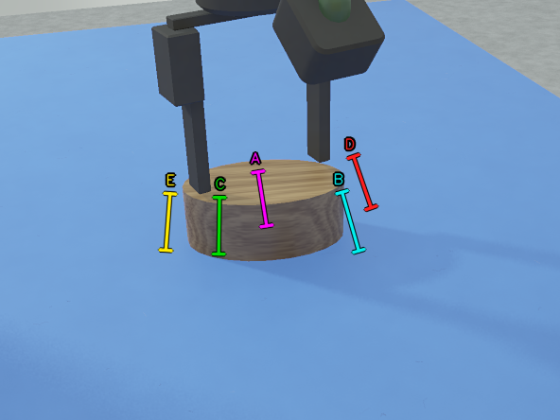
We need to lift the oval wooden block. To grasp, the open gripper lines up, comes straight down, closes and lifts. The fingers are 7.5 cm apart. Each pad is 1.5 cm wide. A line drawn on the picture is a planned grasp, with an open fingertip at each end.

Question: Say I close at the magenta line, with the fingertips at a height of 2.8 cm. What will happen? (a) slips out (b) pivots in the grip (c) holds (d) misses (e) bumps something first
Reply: c
